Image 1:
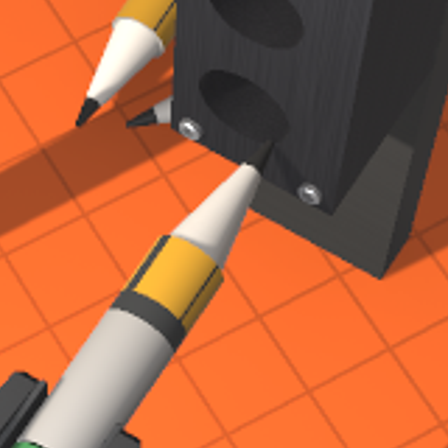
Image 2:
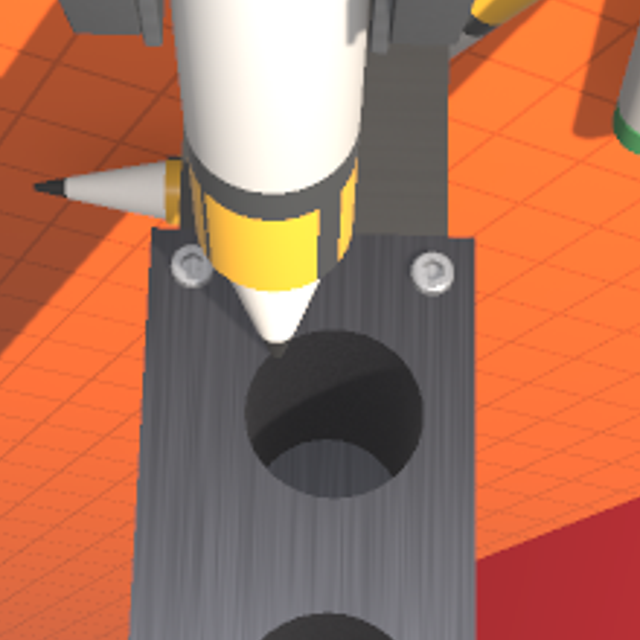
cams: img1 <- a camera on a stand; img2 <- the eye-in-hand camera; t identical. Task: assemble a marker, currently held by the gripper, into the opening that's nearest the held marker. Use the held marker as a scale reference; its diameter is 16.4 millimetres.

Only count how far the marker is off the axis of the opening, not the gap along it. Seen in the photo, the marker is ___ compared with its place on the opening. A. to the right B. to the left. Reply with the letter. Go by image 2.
B
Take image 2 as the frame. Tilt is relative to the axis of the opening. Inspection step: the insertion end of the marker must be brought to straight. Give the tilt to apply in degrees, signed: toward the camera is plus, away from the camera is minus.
-2°
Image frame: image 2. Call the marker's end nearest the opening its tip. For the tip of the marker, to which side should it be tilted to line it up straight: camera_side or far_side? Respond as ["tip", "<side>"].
["tip", "far_side"]
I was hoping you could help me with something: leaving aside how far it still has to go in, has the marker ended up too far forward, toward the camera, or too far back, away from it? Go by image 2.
back
